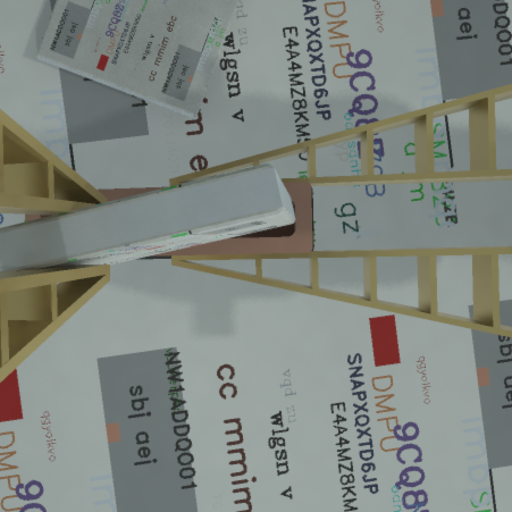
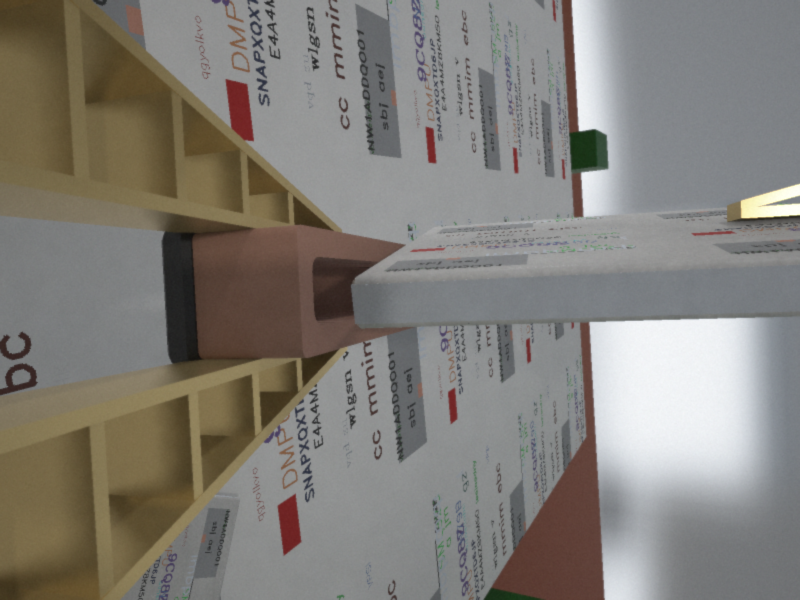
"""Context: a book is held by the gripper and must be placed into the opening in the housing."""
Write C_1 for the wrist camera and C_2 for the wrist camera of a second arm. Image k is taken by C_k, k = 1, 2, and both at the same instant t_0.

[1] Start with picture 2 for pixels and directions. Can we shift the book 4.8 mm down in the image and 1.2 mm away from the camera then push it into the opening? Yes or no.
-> No. Swing the book's back end 3 deg towards the camera, pivoting on its leading end. Twist it 11 deg clockwise, as seen from its back end. Then make that move, and guide it straight in.
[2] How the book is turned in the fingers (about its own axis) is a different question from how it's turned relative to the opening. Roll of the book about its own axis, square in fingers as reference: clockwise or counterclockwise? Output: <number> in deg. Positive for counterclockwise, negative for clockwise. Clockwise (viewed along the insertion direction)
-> 11
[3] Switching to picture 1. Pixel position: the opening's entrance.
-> (164,221)
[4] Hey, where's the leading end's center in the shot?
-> (167,237)
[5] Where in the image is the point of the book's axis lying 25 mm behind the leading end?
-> (146,237)
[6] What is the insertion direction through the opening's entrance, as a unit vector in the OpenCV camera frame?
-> [0.13, -0.01, 0.99]
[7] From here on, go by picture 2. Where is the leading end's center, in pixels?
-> (404,264)
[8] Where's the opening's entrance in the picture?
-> (388,287)
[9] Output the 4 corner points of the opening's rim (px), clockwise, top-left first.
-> (311,256), (430,266), (431,305), (314,325)
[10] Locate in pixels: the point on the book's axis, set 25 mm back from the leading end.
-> (523,258)
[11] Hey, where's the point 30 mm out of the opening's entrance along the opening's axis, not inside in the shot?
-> (527,281)
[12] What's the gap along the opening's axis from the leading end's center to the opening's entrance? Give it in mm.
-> 4.4 mm
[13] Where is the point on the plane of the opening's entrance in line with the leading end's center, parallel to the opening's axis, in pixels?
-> (385,265)
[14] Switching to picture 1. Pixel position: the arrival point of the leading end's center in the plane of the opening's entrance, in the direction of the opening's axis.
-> (169,237)
